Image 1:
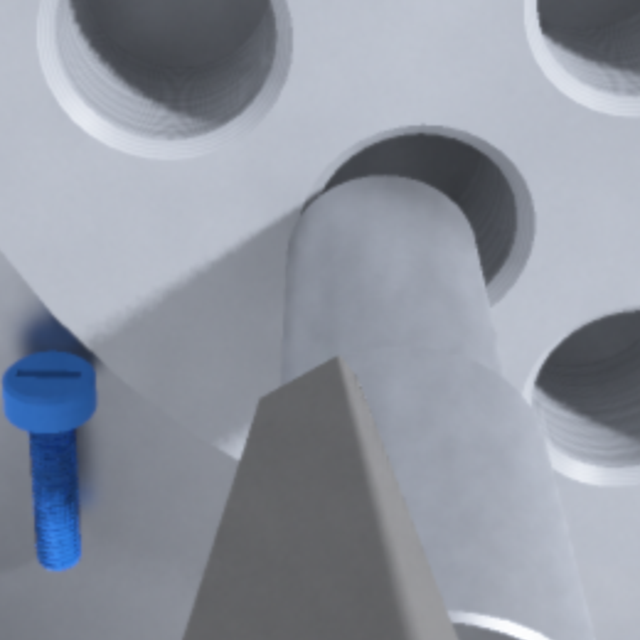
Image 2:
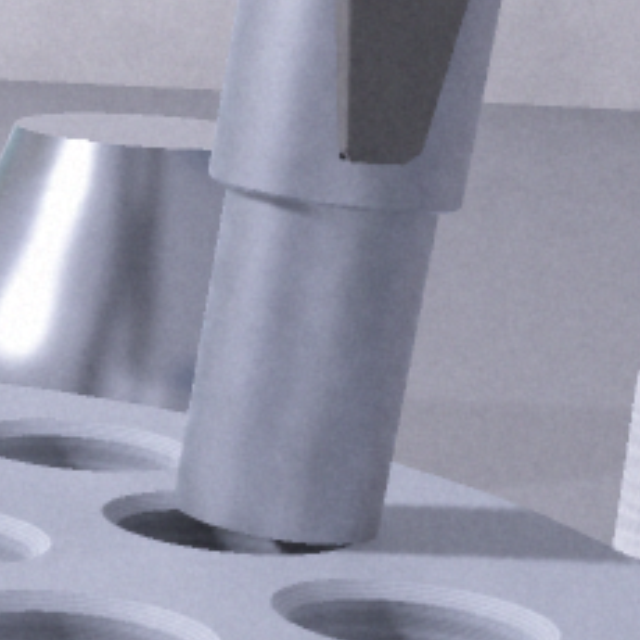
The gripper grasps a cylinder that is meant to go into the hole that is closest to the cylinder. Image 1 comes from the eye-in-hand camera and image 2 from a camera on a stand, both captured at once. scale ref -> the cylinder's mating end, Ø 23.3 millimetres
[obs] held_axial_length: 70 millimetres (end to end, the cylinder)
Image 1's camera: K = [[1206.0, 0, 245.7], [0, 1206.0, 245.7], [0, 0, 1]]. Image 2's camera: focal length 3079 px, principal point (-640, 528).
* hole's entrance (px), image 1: (416, 235)
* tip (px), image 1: (381, 260)
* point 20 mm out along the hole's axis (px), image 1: (438, 320)
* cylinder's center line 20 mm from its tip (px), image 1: (388, 353)
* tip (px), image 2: (274, 516)
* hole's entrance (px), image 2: (229, 521)
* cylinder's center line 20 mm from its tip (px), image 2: (304, 349)
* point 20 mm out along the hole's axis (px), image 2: (247, 354)
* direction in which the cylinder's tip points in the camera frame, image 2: [-0.10, 0.96, 0.26]
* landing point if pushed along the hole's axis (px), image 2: (273, 523)
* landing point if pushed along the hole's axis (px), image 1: (380, 256)
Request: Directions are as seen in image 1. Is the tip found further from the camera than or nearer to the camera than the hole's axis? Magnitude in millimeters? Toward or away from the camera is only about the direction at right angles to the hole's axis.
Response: further, 2 mm
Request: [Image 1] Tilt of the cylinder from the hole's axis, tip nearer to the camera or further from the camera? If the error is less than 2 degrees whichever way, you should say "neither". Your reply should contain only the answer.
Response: neither
